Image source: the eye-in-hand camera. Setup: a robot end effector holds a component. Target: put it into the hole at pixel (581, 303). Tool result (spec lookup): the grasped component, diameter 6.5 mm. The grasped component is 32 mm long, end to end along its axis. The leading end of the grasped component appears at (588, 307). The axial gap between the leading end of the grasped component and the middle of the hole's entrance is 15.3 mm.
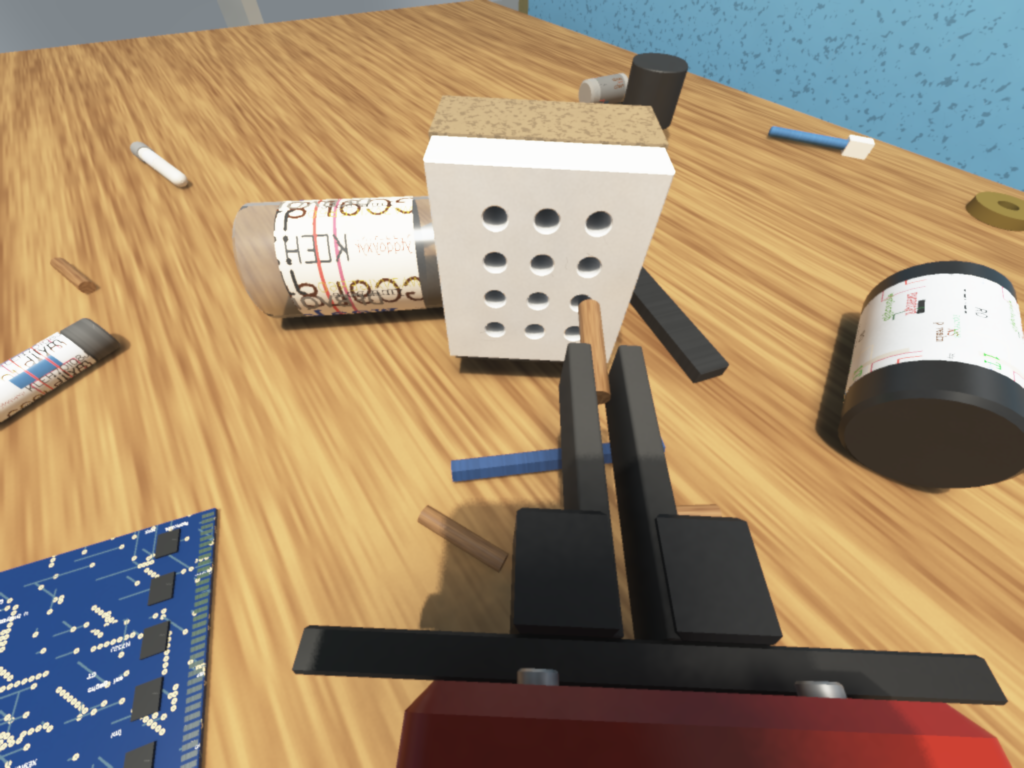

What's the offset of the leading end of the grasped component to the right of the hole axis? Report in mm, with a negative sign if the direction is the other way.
2.3
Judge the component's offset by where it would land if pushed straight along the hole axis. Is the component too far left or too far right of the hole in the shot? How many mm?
Right, 2.3 mm
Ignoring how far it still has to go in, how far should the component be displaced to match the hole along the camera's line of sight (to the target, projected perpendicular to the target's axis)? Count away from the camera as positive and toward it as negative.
+11.6 mm
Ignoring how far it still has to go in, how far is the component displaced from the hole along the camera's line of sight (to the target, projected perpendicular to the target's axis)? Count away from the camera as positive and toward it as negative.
-11.6 mm
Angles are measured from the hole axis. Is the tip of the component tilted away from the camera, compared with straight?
No
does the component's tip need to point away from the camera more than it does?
yes
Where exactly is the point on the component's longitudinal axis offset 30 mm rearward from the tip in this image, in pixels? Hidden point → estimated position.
(596, 391)
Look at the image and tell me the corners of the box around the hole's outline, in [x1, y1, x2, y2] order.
[570, 295, 591, 310]
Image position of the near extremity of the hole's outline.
(580, 295)
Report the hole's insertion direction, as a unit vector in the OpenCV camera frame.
[0.04, -0.80, 0.60]
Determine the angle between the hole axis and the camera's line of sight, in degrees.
42°
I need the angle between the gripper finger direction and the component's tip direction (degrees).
2°
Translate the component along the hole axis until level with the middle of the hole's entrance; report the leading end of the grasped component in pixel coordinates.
(585, 274)
